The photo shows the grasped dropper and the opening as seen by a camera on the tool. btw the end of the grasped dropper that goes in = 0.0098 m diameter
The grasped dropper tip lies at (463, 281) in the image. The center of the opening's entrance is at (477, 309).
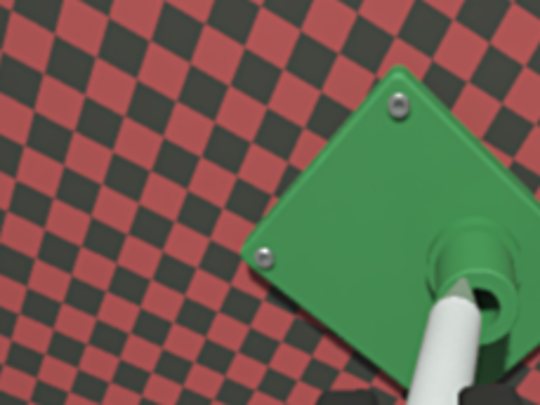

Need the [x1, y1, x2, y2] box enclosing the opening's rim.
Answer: [453, 287, 500, 329]

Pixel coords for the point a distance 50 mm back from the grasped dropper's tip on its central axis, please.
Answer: (440, 394)

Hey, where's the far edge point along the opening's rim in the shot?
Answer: (478, 329)

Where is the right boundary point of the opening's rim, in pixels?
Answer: (500, 307)

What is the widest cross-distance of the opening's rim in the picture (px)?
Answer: 47 px

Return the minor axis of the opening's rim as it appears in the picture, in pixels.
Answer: 42 px

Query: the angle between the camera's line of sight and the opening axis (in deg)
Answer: 29°

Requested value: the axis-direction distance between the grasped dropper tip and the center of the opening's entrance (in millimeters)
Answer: 15 mm

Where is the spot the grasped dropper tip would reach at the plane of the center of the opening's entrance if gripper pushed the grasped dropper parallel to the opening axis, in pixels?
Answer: (461, 251)

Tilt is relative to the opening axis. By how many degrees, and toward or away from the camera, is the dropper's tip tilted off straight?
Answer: 6 degrees, away from the camera.

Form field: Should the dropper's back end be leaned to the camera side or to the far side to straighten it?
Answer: The back end should be leaned 6° to the far side.

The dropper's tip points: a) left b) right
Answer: b

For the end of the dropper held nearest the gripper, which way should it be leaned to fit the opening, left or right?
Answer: right

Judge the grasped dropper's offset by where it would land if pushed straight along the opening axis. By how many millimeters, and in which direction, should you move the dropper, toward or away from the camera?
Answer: 15 mm away from the camera

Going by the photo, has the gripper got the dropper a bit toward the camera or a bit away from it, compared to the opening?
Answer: A bit toward the camera, 15 mm.

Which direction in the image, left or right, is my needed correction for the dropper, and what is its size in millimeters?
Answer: Right, 3 mm
